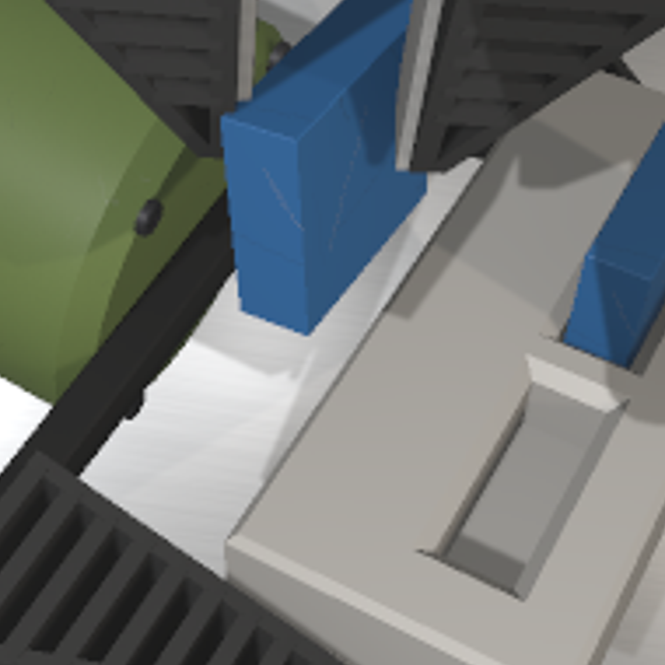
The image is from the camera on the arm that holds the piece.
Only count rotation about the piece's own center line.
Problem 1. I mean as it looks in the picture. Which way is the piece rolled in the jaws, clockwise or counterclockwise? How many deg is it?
29.1 deg clockwise
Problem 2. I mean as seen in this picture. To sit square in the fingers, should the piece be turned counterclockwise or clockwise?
Counterclockwise
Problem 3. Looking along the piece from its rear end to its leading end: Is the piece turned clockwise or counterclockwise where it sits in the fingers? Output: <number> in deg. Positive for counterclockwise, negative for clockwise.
-29.1
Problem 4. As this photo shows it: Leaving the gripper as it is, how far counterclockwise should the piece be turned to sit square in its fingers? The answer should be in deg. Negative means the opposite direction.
+29.1
